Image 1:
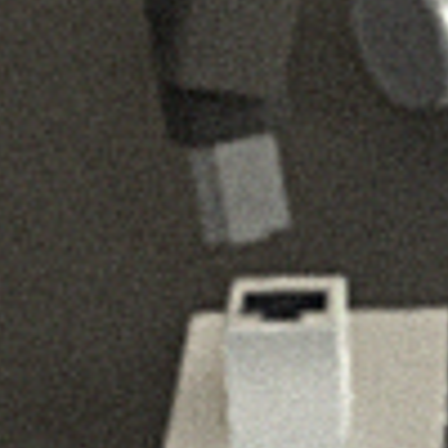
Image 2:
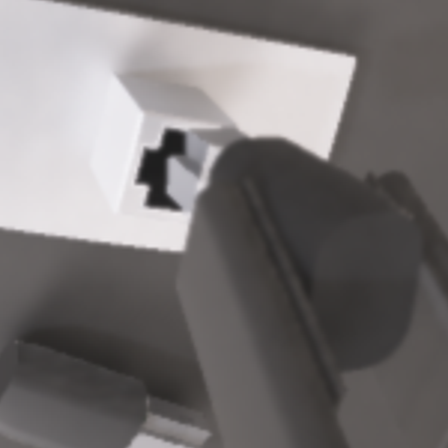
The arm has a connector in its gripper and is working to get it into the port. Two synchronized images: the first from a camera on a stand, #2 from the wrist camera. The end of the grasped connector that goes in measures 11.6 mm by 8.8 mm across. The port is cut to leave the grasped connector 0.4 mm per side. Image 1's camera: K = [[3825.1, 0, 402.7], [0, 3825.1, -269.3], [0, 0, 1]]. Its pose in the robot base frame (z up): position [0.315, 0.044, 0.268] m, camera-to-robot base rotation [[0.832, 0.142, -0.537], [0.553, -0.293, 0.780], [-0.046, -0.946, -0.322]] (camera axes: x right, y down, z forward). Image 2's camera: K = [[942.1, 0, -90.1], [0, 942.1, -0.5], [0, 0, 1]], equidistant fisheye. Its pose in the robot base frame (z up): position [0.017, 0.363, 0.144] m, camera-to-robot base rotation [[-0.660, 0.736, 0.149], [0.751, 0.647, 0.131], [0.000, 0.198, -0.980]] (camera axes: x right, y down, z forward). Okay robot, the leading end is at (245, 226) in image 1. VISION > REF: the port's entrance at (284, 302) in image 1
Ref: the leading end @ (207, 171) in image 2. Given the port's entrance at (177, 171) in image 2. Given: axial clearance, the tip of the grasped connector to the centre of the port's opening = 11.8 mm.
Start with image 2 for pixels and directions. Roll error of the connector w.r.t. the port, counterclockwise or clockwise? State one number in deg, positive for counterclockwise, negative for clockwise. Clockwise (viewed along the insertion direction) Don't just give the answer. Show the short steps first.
Across its leading end, its midline runs from (204, 213) to (210, 127)
Matched to the port, that would run from (197, 213) to (218, 128)
So it's rolled about 10° counterclockwise
Final answer: 10

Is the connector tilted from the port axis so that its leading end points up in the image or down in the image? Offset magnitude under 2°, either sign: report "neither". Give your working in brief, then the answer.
Leading end at (207, 171)
30 mm back along its center line: (311, 252)
If it were straight, that would be at (292, 279)
The difference has a component of 25.4 px up in the image
At about 8.94 px/mm, that's 25.4 / 8.94 = 2.8 mm
Its tail end leans asin(2.8 / 30) = 5° that way, so its leading end points down in the image
Final answer: down

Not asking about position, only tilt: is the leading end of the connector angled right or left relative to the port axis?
left

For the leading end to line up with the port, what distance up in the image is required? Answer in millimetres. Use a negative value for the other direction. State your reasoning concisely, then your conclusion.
Leading end at (207, 171), port at (177, 171)
Gap along the axis ≈ 11.8 mm
Pushed straight in, it lands at (183, 140)
Its miss has a component of 30.5 px up in the image
Scale that way ≈ 6.65 px/mm
Offset = 30.5 / 6.65 = 4.6 mm
Final answer: -4.6
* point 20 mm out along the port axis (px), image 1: (276, 170)
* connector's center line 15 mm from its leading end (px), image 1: (228, 126)
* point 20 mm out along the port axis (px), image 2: (219, 230)
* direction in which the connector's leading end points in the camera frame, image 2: [-0.06, -0.10, 0.99]
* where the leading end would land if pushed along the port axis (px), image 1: (251, 304)

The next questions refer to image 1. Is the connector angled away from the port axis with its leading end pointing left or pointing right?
right

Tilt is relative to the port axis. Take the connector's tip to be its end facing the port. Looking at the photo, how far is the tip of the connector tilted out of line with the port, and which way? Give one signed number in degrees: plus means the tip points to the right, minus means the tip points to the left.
6°
